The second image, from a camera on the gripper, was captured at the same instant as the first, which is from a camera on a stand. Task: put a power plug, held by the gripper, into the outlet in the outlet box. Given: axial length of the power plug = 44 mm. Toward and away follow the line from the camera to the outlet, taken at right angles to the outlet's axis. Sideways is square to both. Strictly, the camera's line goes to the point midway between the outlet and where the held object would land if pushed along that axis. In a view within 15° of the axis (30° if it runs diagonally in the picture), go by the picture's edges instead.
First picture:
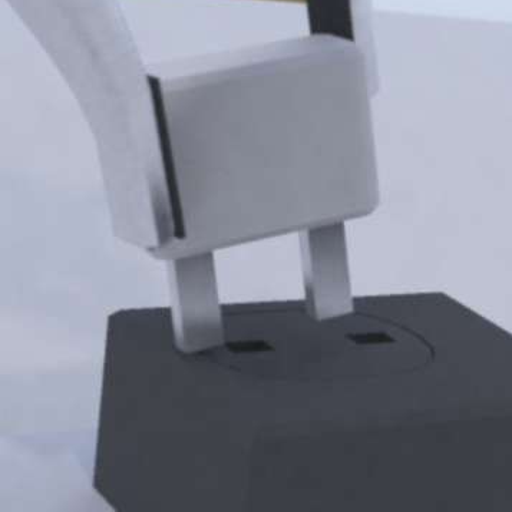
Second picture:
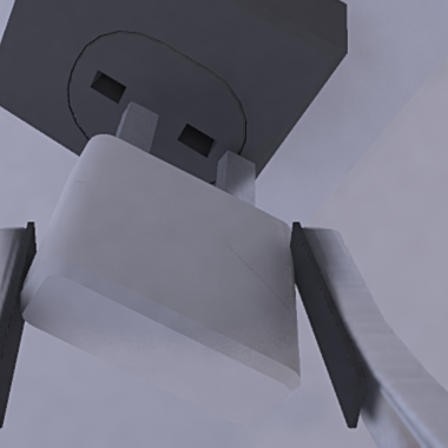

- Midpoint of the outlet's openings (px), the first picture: (311, 342)
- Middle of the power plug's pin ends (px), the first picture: (266, 331)
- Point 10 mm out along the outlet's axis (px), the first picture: (318, 282)
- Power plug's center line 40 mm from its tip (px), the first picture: (237, 82)
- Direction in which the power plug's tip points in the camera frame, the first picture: [0.08, 0.96, 0.25]
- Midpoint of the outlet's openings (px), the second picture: (151, 113)
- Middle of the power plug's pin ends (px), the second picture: (189, 137)
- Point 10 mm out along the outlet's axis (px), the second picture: (135, 137)
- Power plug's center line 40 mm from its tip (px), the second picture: (156, 326)
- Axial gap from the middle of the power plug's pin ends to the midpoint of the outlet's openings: 3.0 mm
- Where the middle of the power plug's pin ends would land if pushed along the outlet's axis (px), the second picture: (192, 130)
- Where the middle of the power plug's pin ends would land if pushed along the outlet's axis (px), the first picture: (264, 349)

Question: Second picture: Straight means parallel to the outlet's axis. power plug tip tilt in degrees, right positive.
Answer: -11

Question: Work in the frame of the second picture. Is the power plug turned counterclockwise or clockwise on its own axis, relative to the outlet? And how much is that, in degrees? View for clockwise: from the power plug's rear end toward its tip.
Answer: Clockwise, 3 degrees

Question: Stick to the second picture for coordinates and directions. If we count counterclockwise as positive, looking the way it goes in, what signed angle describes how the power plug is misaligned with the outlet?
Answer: -3°

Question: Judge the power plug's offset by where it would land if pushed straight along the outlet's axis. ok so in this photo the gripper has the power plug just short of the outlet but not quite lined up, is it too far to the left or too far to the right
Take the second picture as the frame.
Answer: too far to the right

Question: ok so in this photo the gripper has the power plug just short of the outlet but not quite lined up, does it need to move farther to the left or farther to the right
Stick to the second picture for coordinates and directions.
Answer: farther to the left

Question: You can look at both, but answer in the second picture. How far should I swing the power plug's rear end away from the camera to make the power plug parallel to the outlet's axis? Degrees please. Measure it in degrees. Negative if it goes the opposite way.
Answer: -5

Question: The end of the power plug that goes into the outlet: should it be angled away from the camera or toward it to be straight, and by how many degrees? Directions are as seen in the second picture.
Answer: Away from the camera, 5°

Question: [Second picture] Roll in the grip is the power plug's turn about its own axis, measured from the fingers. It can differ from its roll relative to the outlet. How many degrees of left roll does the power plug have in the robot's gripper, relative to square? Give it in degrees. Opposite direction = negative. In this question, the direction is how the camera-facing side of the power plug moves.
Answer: -25

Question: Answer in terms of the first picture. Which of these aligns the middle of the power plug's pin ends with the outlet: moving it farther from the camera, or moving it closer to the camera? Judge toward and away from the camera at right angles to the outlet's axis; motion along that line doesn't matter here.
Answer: Farther

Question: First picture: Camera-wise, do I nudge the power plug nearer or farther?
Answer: farther
